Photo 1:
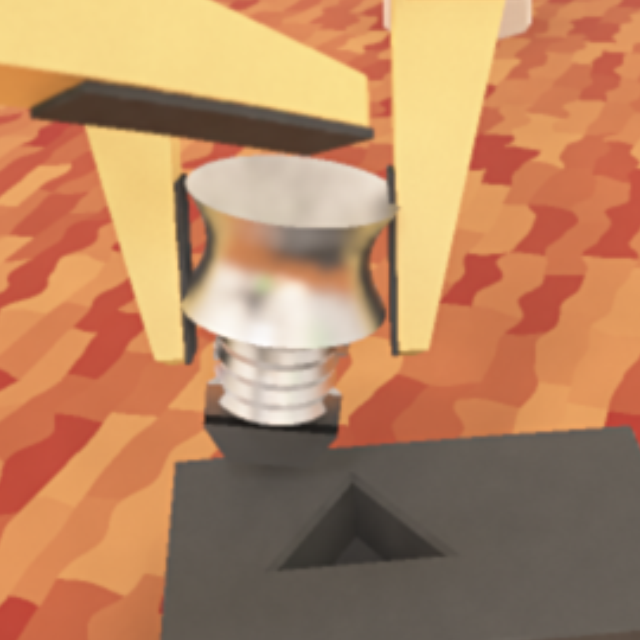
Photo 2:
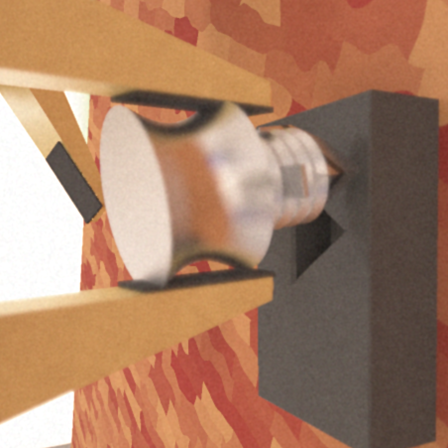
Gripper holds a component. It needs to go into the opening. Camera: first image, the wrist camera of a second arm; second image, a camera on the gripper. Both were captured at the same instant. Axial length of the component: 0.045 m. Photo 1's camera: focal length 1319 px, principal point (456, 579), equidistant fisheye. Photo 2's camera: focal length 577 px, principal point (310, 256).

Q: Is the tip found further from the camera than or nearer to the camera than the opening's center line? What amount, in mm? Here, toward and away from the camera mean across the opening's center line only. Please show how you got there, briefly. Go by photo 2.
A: Photo 2: tip at (338, 169), opening at (307, 230)
Photo 1: tip at (268, 453), opening at (358, 530)
Let g be the gap along the axis, d the offset away from photo 2's camera, and s the offset downward in photo 2
s ≈ -14.1 mm
In photo 2 it looks -6.9 mm out along the axis: 0.85 g + 0.52 d + 0.03 s = -6.9
In photo 1 it looks 13.7 mm out along the axis: 0.81 g - 0.58 d - 0.01 s = 13.7
Solving: g = 3.6 mm, d = -18.3 mm
Answer: 18.3 mm nearer
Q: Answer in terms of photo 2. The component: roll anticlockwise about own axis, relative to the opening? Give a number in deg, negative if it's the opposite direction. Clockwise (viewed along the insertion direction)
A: -3
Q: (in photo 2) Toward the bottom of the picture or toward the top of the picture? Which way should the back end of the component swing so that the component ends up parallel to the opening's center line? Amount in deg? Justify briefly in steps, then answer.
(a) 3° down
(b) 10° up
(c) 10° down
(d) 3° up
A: Tip at (338, 169)
30 mm back along its center line: (212, 189)
If it were straight, that would be at (207, 162)
The difference has a component of 27.1 px toward the bottom of the picture
At about 5.39 px/mm, that's 27.1 / 5.39 = 5.0 mm
Its back end leans asin(5.0 / 30) = 10° that way, so its tip points toward the top of the picture
Answer: b
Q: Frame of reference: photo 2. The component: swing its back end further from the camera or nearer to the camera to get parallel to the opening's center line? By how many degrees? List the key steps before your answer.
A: If it were straight, the component would be seen about 56° from end-on
It's seen about 53° from end-on
Its back end leans 56 - 53 = 3° nearer to the camera, so its tip points further from the camera
Answer: 3° further
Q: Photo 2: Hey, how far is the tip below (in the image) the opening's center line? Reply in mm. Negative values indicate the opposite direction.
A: -14.1
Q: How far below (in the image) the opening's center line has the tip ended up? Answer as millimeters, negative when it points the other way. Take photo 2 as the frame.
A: -14.1
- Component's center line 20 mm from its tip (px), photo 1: (278, 342)
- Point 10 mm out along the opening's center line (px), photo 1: (354, 476)
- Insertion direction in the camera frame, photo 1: [0.01, 0.79, 0.61]
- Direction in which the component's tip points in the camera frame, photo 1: [-0.15, 0.82, 0.56]
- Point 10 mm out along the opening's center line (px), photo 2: (271, 231)
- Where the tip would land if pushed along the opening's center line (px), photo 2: (352, 170)
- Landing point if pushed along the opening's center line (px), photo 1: (270, 471)
